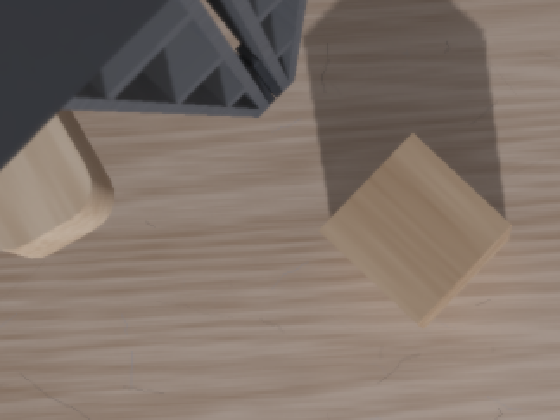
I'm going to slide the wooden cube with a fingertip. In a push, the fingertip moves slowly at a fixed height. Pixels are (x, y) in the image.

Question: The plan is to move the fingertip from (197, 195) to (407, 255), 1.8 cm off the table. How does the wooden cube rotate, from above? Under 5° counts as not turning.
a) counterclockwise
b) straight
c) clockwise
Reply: a
